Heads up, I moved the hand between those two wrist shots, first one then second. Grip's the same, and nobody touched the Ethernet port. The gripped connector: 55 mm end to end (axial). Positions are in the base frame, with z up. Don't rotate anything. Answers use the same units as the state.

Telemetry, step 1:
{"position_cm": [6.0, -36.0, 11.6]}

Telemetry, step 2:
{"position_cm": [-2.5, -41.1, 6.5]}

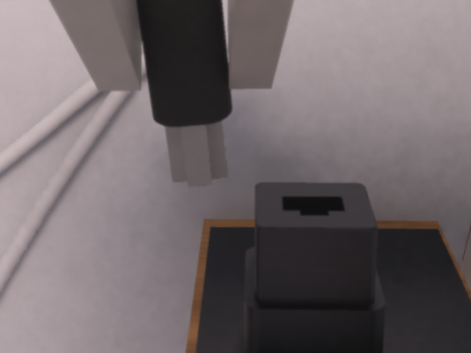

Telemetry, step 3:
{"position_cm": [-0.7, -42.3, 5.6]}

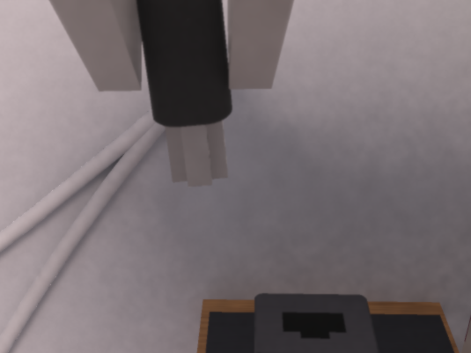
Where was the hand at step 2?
[-2.5, -41.1, 6.5]

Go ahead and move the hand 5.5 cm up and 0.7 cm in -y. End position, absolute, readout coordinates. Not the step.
[-0.7, -43.0, 11.1]
